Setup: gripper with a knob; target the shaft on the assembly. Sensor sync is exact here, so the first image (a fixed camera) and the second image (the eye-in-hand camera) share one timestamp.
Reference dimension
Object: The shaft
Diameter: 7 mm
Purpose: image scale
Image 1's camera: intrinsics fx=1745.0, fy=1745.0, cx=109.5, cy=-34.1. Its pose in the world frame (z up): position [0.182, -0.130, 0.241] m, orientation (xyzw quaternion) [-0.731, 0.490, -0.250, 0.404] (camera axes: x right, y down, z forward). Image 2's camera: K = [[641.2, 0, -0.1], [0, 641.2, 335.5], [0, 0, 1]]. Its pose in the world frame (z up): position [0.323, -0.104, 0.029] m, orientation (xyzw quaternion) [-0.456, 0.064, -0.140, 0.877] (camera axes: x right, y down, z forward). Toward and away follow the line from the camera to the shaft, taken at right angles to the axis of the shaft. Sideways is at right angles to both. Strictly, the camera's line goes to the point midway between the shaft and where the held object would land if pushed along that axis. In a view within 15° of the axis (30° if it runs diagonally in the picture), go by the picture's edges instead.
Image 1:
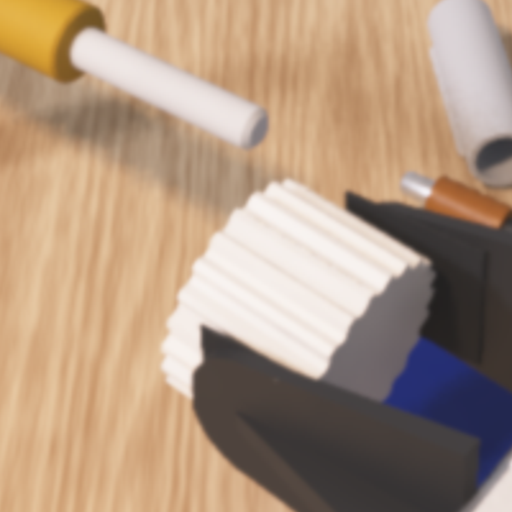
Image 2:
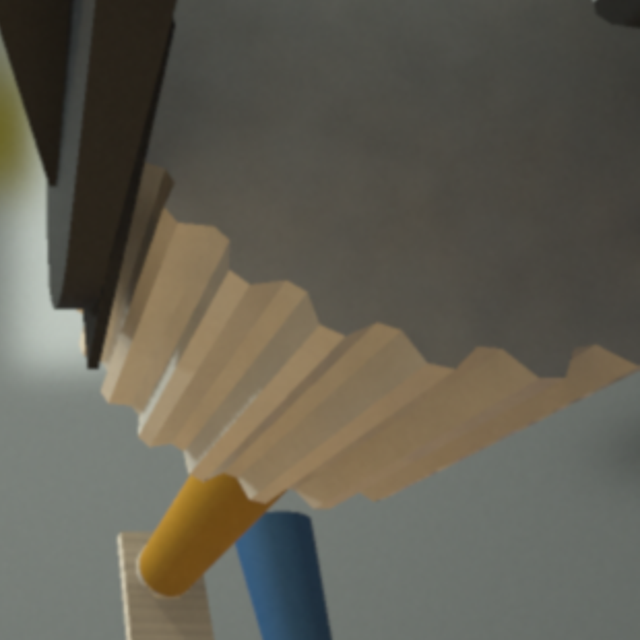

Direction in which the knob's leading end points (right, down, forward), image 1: [-0.76, -0.42, 0.50]
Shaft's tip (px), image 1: x=259, y=131

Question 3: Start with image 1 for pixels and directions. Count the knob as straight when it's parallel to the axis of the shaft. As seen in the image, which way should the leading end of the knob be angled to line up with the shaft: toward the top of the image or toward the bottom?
bottom

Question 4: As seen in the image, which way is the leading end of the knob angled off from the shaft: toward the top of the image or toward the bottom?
top
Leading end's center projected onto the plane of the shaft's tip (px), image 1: x=182, y=254
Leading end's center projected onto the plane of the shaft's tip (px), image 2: x=234, y=372
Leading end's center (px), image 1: x=236, y=283

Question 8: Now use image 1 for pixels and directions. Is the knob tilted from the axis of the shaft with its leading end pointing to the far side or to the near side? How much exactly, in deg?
Near side, 4°

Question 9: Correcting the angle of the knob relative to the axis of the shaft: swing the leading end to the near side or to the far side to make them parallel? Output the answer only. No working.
Far side
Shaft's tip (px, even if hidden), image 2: x=387, y=289
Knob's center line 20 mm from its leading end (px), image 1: x=350, y=357
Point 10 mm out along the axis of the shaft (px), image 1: x=314, y=157
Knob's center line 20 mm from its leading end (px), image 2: x=394, y=138

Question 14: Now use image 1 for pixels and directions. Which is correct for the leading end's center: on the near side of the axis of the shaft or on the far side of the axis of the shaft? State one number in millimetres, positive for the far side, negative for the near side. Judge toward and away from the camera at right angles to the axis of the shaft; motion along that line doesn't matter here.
-4.7

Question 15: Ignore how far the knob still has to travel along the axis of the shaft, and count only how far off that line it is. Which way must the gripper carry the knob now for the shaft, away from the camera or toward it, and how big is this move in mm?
Away from the camera, 4.7 mm.
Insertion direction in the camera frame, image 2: [-0.01, 0.58, 0.82]
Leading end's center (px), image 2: x=270, y=311
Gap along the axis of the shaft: 10.0 mm

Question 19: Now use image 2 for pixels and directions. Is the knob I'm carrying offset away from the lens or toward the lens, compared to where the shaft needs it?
It's offset toward the lens.

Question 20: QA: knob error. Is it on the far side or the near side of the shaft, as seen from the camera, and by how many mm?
Near side, 20.7 mm
